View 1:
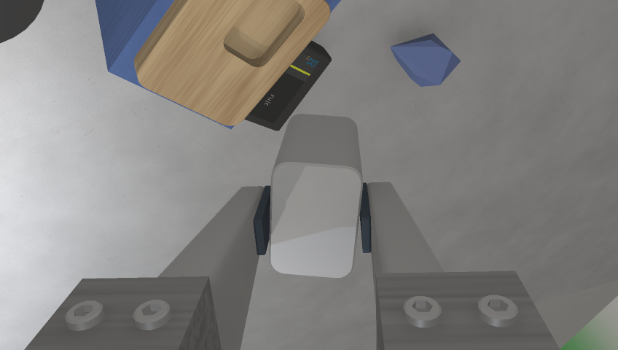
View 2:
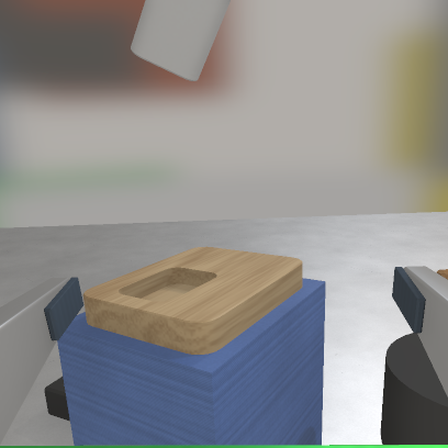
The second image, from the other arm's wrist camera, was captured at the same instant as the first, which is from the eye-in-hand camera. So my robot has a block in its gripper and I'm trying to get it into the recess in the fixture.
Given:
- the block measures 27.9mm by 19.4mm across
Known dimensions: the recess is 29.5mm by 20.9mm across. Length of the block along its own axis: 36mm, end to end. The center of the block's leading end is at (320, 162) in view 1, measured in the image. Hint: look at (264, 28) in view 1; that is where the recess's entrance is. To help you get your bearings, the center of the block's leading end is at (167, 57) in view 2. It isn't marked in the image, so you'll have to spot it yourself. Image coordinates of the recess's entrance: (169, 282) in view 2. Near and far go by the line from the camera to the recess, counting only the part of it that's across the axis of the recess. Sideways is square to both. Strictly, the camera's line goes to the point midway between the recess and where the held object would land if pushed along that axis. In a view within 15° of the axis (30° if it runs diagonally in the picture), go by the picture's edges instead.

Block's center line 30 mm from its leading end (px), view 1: (315, 211)
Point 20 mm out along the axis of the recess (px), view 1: (282, 56)
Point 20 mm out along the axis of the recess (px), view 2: (164, 220)
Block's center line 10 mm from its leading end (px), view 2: (180, 21)
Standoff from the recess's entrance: 67 mm
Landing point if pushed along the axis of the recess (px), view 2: (183, 275)
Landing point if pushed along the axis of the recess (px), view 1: (252, 44)
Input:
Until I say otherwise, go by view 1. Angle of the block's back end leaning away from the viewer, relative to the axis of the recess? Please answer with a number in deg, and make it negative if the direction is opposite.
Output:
-31.4
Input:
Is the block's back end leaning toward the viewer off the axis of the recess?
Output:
Yes
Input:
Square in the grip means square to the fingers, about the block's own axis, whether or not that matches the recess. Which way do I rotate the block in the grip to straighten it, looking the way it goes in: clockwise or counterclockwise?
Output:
counterclockwise
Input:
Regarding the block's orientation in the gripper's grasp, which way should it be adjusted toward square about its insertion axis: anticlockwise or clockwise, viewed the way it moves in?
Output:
Anticlockwise
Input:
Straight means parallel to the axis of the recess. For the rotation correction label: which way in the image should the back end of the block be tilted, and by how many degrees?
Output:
Right, 11.6°
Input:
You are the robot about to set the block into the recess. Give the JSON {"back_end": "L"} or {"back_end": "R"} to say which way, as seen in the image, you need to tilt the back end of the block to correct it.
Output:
{"back_end": "R"}
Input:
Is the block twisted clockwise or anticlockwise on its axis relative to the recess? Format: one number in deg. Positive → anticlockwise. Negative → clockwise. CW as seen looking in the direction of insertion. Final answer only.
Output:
37.8
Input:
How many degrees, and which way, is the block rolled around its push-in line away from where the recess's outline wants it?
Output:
37.8° counterclockwise.
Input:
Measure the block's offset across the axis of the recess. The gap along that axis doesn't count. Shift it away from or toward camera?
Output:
Toward
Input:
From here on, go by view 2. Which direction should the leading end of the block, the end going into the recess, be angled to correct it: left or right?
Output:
right
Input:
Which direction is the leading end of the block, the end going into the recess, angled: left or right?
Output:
left
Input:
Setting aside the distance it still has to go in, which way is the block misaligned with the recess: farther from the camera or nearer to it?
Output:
Farther
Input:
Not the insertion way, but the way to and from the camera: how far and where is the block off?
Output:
6 mm too far from the camera
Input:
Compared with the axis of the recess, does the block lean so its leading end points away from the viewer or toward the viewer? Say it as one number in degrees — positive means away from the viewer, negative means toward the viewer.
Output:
23.1
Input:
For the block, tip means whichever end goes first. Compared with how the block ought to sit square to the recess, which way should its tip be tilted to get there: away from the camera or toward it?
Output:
Toward it
